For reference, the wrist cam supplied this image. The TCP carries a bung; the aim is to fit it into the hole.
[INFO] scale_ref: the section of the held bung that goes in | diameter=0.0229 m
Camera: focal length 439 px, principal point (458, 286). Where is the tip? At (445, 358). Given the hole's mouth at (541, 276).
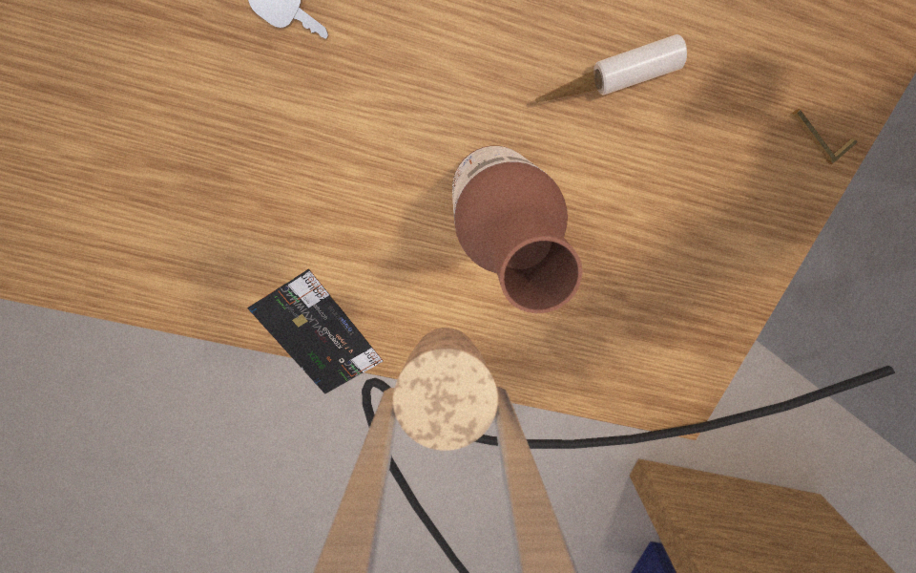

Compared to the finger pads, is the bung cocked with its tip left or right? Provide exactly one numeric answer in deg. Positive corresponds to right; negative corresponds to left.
0
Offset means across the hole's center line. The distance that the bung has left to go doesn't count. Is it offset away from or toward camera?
Away
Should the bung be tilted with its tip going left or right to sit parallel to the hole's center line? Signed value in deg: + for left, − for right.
-4
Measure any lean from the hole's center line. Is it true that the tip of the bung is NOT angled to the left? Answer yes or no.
no
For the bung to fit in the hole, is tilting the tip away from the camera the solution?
No
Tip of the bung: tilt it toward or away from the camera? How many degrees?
Toward, 17°
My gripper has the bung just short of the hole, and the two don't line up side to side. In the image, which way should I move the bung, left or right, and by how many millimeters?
Right, 35.0 mm
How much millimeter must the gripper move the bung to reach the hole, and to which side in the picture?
35.0 mm to the right
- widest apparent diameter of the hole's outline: 76 px
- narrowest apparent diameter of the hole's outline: 67 px
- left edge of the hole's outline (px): (504, 284)
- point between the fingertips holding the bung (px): (445, 393)
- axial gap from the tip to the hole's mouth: 8.3 mm
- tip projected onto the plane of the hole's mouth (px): (445, 345)
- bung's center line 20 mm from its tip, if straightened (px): (445, 397)
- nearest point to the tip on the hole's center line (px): (546, 286)
